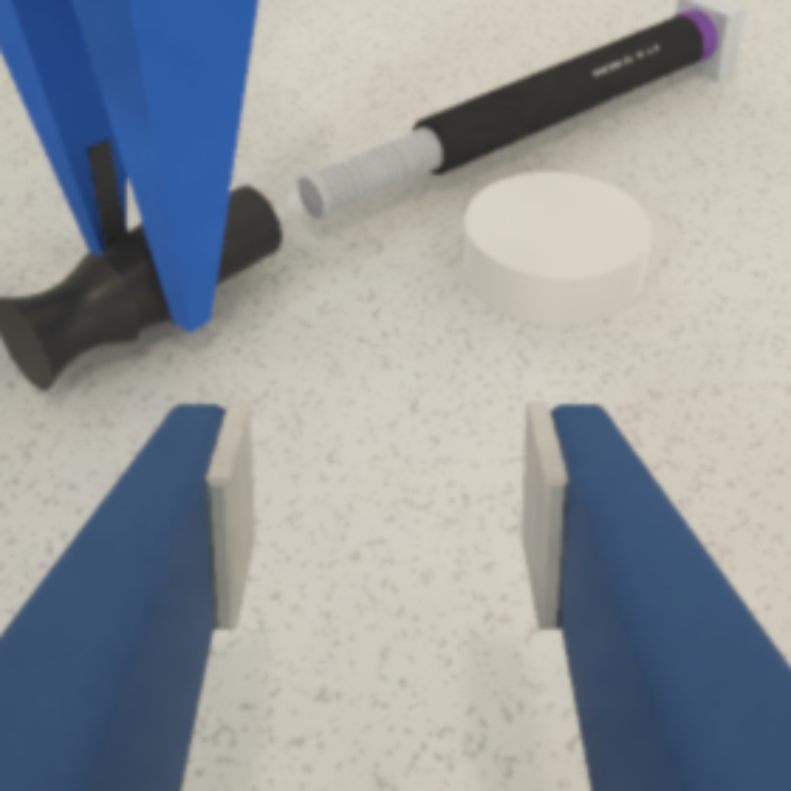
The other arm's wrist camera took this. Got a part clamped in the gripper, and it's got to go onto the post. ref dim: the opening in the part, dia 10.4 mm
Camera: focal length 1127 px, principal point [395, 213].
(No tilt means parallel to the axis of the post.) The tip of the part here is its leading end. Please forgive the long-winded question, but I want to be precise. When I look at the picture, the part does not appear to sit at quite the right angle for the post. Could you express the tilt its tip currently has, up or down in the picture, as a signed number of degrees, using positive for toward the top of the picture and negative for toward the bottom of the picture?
+4.4°

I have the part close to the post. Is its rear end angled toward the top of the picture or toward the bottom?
Bottom

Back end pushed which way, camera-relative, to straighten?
Away from the camera.

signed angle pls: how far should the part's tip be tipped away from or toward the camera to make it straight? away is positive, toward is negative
-6.7°
